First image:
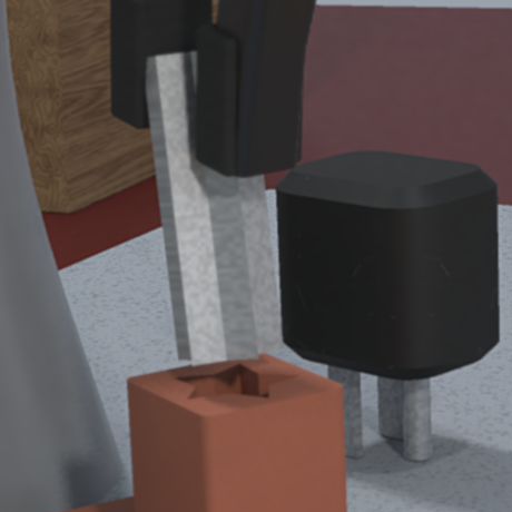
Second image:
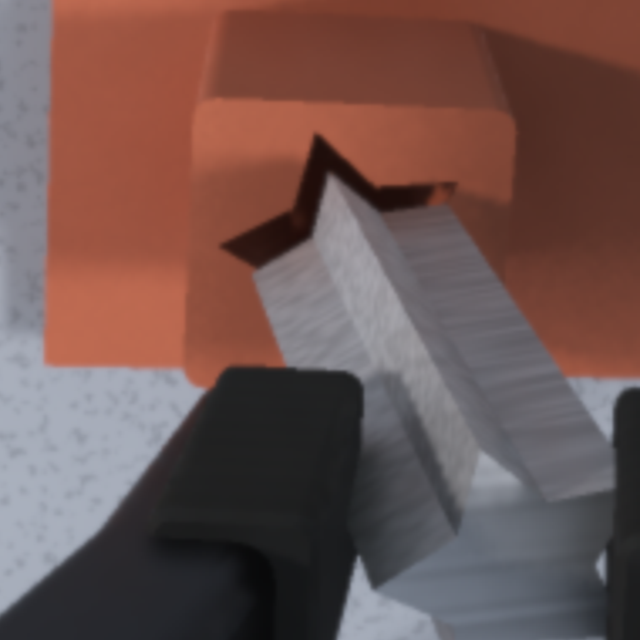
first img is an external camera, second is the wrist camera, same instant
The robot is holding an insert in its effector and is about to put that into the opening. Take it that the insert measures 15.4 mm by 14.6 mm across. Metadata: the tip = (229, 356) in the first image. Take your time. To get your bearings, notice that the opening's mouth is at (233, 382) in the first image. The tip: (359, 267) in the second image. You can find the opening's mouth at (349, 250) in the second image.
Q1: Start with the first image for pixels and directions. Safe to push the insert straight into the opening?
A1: Not yet. Tilt the insert's back end 4 degrees right and 9 degrees toward the camera, pivoting on its tip. Then push it straight in.
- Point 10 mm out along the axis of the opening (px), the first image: (230, 315)
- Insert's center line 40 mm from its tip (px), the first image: (196, 78)
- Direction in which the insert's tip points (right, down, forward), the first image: [0.12, 0.98, 0.14]
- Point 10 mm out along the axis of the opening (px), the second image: (351, 299)
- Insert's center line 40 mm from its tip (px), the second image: (500, 538)
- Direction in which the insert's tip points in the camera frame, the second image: [-0.30, -0.25, 0.92]
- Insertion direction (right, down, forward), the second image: [-0.13, -0.23, 0.96]
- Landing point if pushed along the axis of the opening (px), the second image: (358, 249)
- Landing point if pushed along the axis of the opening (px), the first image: (230, 381)
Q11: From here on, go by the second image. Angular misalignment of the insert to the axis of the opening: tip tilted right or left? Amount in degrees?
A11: Left, 10 degrees
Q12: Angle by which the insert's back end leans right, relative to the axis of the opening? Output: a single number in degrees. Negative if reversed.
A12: 10
